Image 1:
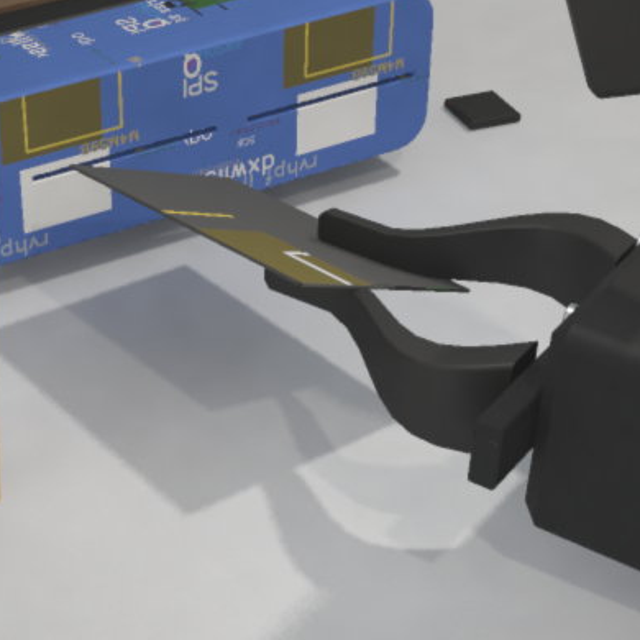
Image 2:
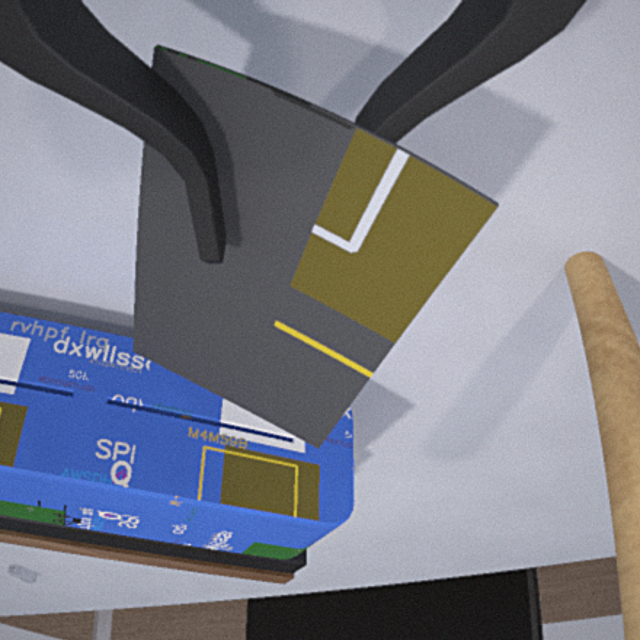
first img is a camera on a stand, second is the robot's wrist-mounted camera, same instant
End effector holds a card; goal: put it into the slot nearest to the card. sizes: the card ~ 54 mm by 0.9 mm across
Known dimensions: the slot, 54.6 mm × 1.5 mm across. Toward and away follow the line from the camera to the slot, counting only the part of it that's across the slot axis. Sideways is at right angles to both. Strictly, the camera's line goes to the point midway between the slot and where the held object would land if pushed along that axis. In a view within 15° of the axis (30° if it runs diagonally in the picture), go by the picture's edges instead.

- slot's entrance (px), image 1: (126, 154)
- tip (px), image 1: (152, 172)
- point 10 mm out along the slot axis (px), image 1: (144, 169)
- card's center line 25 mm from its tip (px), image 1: (214, 202)
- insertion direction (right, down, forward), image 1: [-0.42, -0.47, 0.78]
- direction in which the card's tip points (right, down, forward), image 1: [-0.55, -0.37, 0.75]
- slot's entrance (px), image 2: (203, 420)
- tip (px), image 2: (225, 397)
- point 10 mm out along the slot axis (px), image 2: (213, 402)
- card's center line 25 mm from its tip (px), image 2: (241, 343)
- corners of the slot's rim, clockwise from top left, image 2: (110, 398), (291, 437), (291, 441), (109, 403)
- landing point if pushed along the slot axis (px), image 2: (207, 428)
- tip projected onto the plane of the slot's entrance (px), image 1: (121, 146)

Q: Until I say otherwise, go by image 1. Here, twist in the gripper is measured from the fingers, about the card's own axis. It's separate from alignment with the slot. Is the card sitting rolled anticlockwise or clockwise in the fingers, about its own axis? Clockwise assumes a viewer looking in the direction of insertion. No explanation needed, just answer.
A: clockwise

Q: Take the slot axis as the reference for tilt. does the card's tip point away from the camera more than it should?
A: no

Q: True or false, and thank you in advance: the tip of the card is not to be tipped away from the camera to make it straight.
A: False

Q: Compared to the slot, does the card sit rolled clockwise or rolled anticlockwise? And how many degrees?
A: clockwise, 22 degrees

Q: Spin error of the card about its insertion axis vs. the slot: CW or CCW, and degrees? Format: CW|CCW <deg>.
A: CW 22

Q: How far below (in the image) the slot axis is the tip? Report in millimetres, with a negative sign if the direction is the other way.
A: -0.6

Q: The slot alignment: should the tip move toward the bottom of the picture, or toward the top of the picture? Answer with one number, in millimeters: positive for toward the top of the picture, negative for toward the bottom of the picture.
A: -0.6

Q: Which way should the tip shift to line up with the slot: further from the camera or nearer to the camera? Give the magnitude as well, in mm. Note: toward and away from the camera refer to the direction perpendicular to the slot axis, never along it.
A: further, 2.7 mm

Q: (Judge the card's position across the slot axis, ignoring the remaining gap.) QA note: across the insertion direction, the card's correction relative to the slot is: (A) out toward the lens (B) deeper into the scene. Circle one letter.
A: B

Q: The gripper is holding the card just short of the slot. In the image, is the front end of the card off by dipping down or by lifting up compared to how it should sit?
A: down

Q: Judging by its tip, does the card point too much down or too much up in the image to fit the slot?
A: down

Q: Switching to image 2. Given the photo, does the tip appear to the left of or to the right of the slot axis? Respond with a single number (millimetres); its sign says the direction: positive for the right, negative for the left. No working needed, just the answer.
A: 2.1

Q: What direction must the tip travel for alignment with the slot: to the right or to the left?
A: left
